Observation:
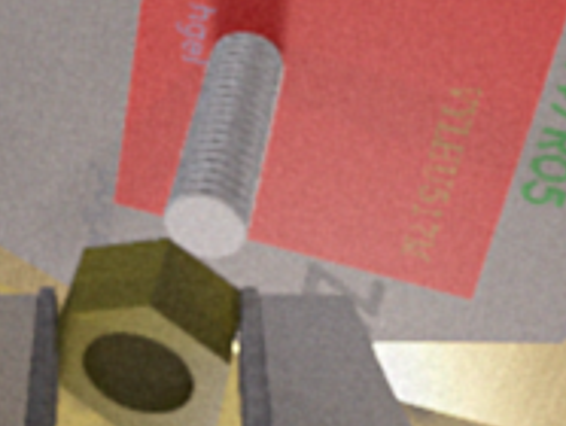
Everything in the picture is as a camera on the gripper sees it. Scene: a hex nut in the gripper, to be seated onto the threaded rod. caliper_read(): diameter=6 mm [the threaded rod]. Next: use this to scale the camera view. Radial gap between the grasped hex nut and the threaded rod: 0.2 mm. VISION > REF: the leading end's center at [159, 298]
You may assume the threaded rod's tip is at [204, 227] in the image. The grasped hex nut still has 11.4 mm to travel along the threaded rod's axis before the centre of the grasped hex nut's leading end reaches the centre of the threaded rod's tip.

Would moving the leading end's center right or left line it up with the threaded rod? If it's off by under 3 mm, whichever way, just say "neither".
neither

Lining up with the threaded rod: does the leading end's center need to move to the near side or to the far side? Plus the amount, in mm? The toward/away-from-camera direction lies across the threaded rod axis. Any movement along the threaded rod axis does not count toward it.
far side, 6.0 mm

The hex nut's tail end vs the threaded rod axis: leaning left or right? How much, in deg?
left, 1 deg

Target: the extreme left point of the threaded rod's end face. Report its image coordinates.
[163, 214]

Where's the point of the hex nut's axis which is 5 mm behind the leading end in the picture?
[138, 372]

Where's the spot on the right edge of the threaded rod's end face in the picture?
[246, 240]

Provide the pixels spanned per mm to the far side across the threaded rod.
10.4

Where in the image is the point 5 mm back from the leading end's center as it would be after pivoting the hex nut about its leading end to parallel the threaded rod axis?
[139, 372]
